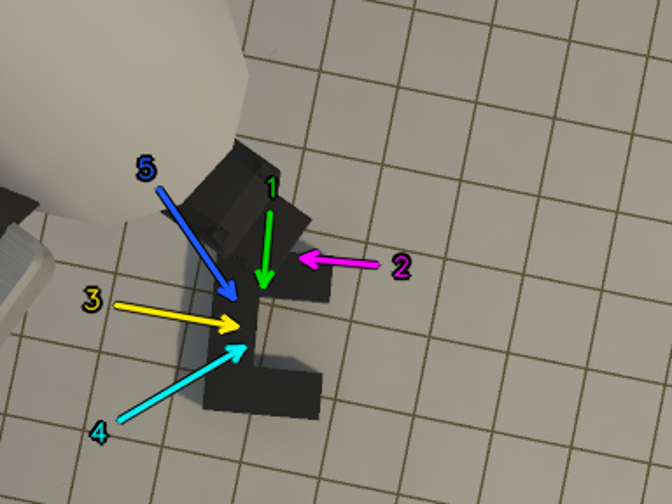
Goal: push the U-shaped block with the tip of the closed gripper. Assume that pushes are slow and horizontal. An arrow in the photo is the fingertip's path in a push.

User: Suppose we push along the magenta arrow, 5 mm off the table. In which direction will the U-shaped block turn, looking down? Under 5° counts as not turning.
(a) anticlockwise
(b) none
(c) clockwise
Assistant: a
